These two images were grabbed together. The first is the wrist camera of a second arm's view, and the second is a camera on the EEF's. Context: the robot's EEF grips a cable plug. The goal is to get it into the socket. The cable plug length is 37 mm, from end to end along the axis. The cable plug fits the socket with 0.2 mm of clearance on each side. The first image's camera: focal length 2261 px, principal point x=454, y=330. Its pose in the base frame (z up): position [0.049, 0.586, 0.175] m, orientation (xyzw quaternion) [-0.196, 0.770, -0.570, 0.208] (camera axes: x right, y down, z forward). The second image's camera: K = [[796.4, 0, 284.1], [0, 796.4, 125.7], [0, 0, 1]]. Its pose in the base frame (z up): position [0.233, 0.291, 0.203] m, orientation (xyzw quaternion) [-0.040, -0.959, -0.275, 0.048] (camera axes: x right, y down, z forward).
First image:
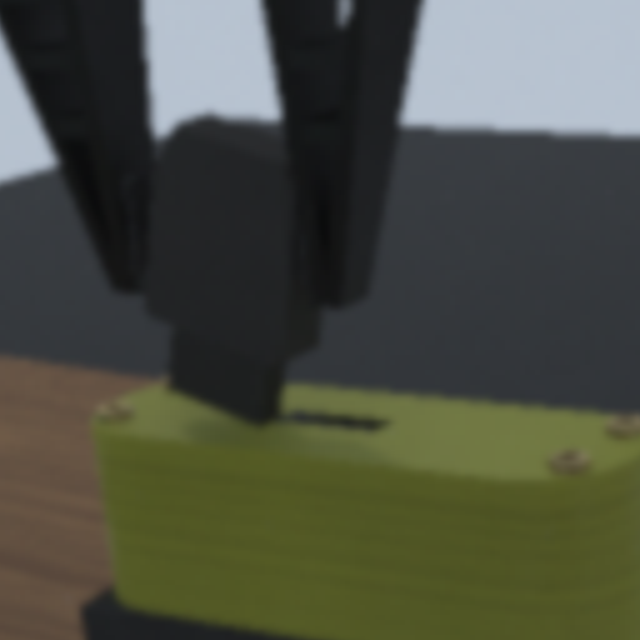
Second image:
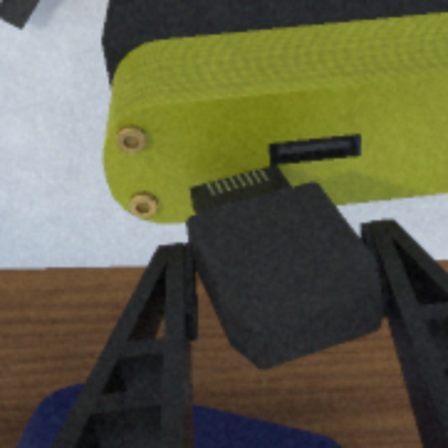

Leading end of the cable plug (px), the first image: x=223, y=405
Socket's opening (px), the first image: x=333, y=420
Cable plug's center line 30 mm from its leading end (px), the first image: x=243, y=188
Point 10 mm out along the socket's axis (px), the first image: x=324, y=345
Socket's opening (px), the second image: x=315, y=149
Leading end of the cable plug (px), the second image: x=234, y=185
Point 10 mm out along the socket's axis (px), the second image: x=324, y=183
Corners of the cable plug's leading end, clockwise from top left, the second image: x=189, y=186, x=276, y=163, x=277, y=183, x=192, y=207
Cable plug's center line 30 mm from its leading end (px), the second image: x=301, y=298
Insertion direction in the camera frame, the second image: [-0.11, -0.52, 0.84]
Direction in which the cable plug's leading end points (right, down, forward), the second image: [-0.37, -0.47, 0.80]
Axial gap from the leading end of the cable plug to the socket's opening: 2 mm
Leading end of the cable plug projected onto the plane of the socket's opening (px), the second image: x=233, y=177
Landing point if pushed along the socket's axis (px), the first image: x=225, y=420

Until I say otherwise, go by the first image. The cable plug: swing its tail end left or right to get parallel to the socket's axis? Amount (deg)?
Left, 11.8°

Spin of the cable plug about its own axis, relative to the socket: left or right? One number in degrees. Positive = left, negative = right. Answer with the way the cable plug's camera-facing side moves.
0.2

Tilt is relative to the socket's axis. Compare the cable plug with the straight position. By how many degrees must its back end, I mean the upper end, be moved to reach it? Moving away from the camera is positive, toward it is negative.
+9.4°

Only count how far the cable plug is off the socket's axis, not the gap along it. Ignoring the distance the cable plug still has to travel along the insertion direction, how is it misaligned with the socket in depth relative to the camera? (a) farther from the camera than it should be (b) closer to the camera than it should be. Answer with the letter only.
a

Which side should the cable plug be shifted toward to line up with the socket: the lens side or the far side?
the lens side

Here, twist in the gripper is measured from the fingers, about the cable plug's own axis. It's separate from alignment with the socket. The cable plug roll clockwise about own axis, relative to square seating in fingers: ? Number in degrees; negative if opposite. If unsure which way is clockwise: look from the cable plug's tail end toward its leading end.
0.1
